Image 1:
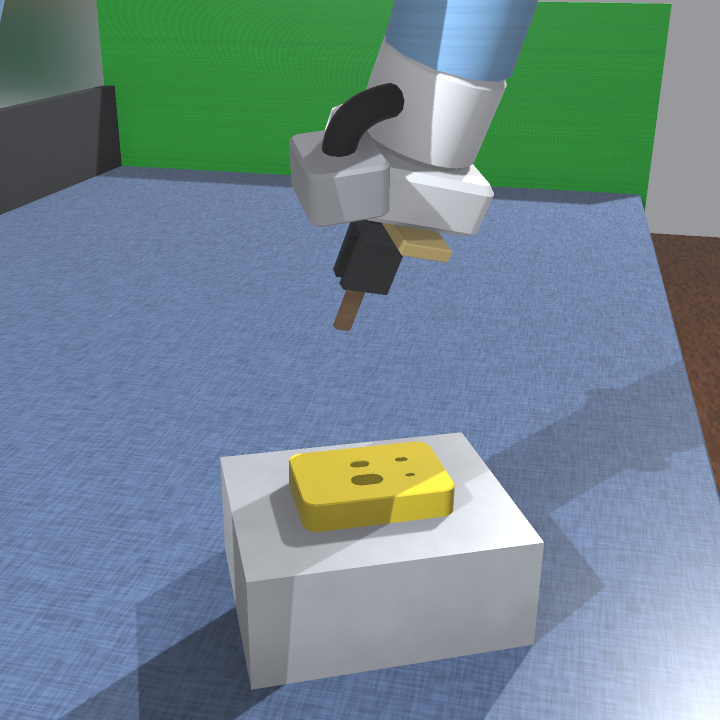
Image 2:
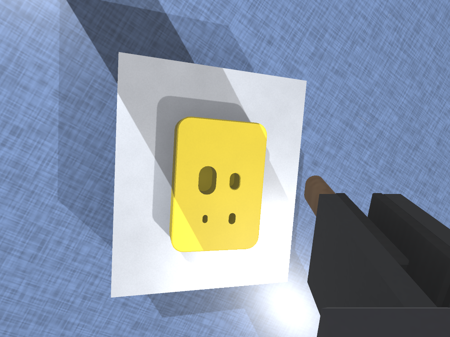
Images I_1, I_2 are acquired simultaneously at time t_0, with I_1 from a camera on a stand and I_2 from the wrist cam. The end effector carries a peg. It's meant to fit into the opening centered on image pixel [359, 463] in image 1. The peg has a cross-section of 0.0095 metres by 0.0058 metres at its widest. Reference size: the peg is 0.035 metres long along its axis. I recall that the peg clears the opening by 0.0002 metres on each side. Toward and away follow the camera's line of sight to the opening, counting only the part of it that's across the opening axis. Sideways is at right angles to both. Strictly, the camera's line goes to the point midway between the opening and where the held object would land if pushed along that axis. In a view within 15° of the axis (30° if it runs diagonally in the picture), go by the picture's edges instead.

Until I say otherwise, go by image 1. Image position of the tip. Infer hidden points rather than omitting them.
(341, 327)

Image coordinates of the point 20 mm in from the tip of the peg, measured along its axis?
(354, 294)

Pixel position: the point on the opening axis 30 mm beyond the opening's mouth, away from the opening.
(359, 413)

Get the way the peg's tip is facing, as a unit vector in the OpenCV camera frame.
[-0.32, 0.79, 0.52]

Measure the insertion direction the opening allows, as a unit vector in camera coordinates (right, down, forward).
[-0.01, 0.92, 0.38]

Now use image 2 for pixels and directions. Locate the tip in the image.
(313, 188)

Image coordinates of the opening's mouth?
(234, 181)

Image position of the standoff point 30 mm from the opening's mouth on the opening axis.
(253, 190)

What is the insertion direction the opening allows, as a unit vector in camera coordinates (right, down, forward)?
[-0.28, -0.11, 0.95]

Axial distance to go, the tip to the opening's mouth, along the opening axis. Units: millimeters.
78.3 mm

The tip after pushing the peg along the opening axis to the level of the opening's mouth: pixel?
(236, 165)

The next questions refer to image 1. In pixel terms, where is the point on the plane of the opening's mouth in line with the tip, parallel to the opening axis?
(341, 465)

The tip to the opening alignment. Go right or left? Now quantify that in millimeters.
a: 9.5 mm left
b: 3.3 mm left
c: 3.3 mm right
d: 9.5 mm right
d

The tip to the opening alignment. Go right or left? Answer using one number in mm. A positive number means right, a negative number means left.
9.5

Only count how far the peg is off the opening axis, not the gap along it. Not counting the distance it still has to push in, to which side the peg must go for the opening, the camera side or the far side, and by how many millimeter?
To the far side, 2.1 mm.

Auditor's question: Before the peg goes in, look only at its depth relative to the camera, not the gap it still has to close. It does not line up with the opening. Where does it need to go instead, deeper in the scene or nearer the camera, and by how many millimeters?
Deeper in the scene, 2.1 mm

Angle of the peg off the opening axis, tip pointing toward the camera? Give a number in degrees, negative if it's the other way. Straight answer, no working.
-11

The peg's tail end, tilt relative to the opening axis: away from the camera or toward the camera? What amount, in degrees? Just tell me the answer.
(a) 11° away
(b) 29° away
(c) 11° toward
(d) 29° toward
c
